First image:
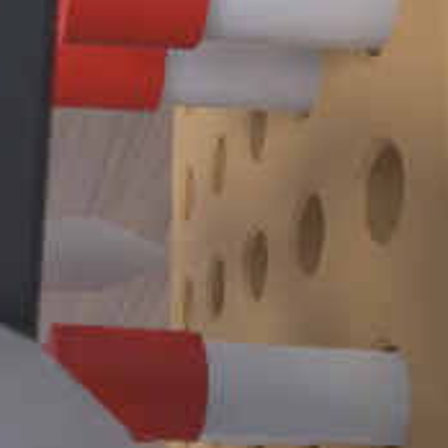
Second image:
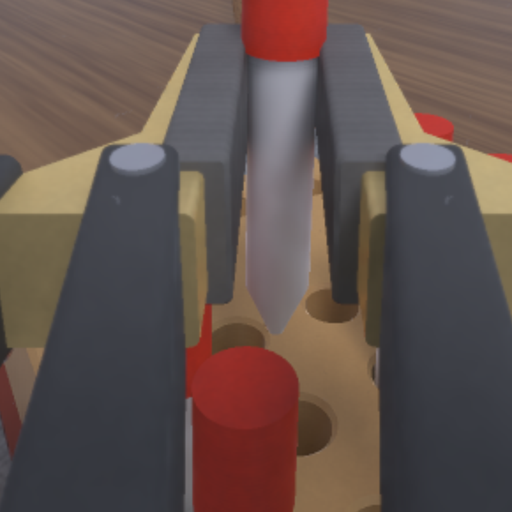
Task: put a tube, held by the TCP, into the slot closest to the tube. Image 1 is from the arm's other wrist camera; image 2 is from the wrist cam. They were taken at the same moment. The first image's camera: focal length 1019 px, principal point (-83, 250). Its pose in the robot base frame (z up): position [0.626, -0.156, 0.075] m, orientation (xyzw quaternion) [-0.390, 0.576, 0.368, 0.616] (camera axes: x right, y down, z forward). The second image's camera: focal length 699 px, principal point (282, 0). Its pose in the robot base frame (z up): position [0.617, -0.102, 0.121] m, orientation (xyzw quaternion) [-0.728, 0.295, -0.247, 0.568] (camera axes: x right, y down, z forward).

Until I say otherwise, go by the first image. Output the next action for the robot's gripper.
Tilt the tube's rear end 3° away from the camera, pivoting on its tip. Move the tube 3.9 mm up in the image and 1.0 mm toward the camera. Then push it straight in.
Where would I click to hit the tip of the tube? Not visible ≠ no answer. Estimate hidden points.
(164, 258)
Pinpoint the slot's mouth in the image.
(305, 235)
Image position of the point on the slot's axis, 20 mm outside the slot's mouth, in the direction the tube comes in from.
(144, 227)
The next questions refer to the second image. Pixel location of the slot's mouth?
(298, 422)
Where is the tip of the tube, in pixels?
(275, 329)
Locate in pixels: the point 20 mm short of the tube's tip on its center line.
(279, 212)
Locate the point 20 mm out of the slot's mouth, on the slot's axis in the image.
(302, 311)
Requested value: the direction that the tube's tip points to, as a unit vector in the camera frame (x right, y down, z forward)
[-0.03, 0.96, 0.28]
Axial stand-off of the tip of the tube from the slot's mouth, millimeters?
17.1 mm
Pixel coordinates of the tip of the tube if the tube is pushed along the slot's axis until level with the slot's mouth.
(273, 423)
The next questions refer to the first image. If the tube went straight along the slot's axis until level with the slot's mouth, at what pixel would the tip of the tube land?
(301, 266)
